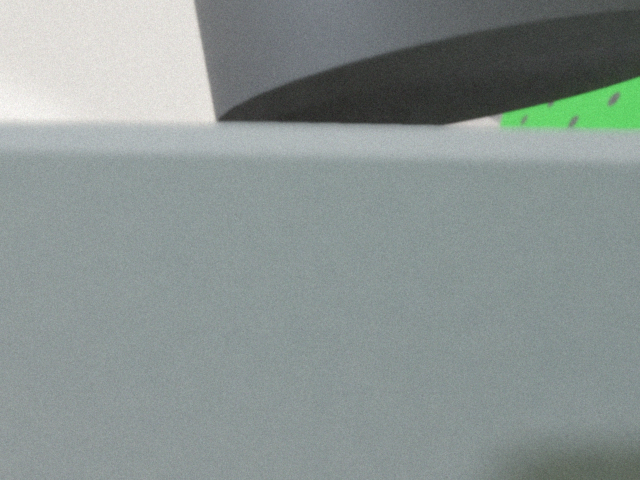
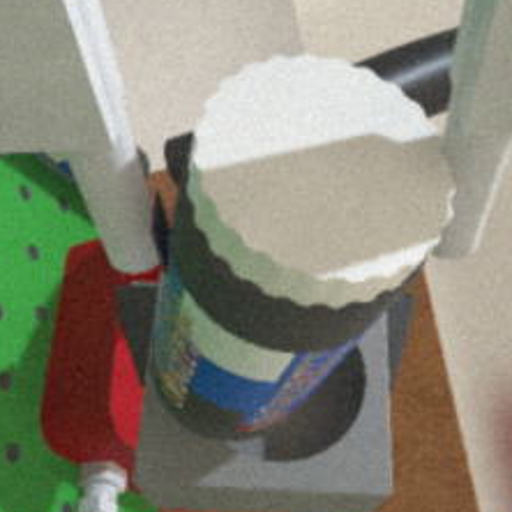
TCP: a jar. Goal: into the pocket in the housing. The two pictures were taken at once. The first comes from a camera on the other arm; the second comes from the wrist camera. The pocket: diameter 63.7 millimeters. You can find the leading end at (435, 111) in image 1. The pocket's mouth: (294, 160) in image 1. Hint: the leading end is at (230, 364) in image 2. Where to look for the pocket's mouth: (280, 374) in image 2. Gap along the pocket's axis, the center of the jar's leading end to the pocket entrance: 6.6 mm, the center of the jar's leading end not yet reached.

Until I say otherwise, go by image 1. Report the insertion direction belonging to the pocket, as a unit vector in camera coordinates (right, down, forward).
[-0.02, 0.99, 0.14]
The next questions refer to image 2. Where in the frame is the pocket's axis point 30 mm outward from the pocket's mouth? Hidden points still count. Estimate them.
(284, 344)
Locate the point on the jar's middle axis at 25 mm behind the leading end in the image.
(241, 340)
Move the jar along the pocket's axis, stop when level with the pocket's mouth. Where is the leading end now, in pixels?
(230, 370)
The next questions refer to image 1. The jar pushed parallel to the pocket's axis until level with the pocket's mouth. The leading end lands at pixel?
(433, 162)
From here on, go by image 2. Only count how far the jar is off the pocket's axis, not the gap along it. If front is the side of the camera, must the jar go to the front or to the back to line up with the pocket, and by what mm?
To the front, 1.5 mm.
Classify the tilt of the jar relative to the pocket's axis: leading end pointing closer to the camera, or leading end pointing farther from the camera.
farther
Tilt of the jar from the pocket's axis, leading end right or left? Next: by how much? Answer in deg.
10 deg left
